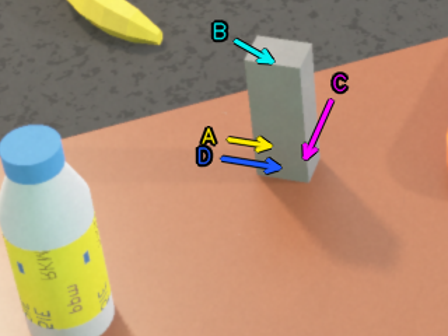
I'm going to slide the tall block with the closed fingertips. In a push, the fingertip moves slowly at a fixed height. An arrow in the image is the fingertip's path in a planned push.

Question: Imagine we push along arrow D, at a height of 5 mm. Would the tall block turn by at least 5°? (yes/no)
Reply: yes
